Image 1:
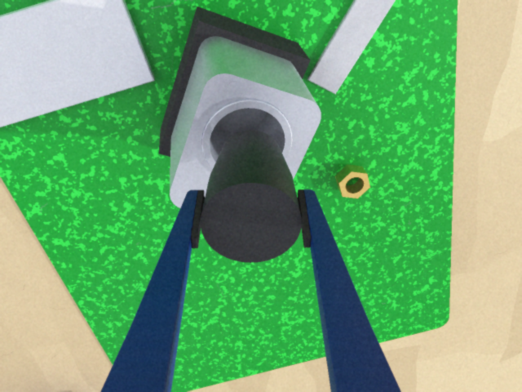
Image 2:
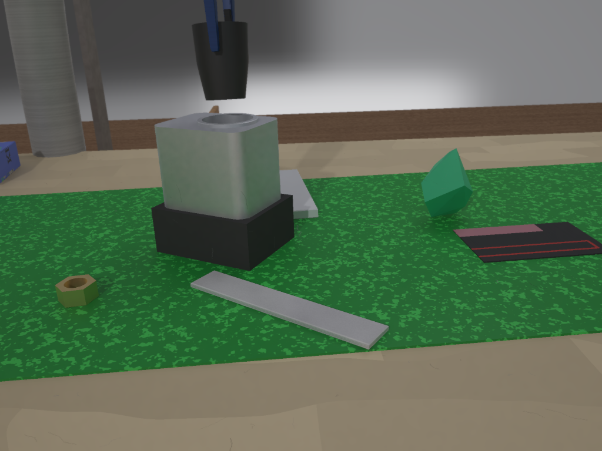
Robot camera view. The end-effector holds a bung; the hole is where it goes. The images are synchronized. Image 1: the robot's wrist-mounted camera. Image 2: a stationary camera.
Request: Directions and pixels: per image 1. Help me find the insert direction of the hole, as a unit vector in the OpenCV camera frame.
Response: [-0.14, -0.54, 0.83]
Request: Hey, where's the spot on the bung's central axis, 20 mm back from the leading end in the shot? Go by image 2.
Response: (223, 66)
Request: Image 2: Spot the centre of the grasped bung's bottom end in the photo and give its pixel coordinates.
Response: (225, 99)
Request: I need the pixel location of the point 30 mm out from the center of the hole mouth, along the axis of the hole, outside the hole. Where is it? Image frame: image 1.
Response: (257, 179)
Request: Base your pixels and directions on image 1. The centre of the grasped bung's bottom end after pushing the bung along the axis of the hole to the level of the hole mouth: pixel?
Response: (247, 143)
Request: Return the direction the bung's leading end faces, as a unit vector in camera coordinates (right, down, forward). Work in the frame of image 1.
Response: [-0.02, -0.57, 0.82]
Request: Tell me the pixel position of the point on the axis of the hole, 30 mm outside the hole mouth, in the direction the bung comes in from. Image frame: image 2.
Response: (223, 69)
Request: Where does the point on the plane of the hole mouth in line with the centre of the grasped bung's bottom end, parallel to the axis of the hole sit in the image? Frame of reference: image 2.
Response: (227, 118)
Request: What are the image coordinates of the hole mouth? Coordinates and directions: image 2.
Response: (227, 118)
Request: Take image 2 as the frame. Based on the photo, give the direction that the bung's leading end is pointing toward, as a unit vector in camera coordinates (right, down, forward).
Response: [0.05, 0.97, 0.24]
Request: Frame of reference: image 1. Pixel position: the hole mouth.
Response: (247, 143)
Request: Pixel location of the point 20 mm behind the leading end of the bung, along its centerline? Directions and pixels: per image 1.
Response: (251, 184)
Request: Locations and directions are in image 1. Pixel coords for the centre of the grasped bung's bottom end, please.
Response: (251, 157)
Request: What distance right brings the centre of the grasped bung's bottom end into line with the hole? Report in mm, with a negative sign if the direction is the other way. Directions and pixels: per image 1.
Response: 0
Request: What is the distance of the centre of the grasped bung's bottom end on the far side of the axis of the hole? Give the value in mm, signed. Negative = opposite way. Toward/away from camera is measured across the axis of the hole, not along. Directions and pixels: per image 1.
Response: 0
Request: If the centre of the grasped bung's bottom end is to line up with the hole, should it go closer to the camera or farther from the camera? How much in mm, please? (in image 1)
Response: 0 mm
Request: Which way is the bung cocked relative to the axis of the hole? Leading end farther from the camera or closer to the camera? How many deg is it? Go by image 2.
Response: 7° closer
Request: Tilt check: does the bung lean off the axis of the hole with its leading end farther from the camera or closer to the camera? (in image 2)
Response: Closer
